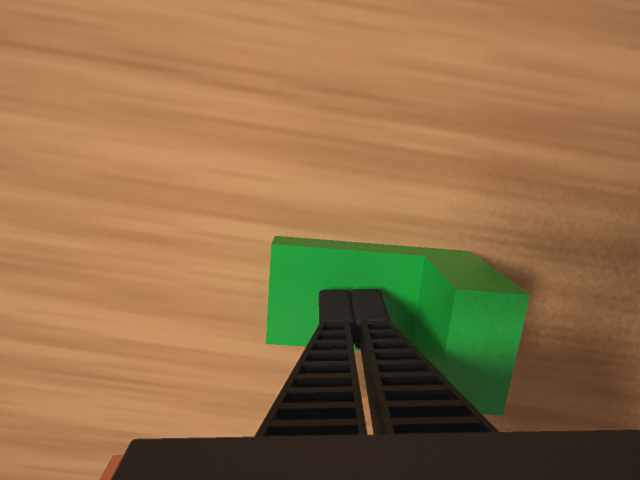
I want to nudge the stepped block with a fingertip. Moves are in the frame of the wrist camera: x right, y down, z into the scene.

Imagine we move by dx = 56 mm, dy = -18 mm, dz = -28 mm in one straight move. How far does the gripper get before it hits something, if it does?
About 15 mm

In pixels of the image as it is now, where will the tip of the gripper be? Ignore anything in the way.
(568, 249)

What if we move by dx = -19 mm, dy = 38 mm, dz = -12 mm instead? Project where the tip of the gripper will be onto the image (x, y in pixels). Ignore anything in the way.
(289, 432)

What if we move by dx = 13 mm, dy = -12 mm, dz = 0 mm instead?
(387, 266)

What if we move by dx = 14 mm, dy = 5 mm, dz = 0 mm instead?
(390, 317)

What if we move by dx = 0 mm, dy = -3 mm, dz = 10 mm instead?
(347, 290)

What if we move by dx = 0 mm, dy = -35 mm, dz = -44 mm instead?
(364, 179)

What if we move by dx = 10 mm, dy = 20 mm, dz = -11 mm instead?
(386, 371)
